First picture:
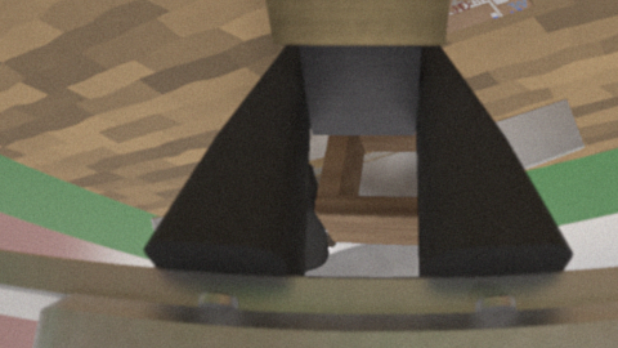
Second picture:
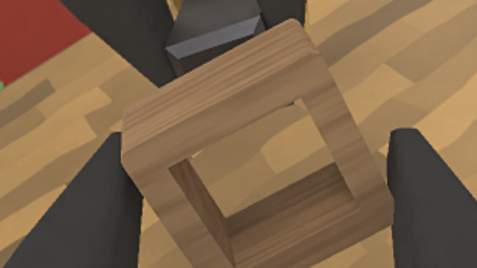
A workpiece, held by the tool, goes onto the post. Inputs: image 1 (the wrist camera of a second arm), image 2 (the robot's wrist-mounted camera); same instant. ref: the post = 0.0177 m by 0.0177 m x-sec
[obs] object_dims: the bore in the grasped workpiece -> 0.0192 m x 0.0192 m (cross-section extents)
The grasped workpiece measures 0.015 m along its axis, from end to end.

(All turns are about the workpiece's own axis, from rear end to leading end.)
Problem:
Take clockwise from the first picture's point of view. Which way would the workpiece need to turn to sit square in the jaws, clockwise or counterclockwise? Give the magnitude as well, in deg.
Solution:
26° counterclockwise
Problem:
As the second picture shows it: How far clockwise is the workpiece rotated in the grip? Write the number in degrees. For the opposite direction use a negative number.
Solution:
-26
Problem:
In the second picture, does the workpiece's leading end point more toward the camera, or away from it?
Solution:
Away
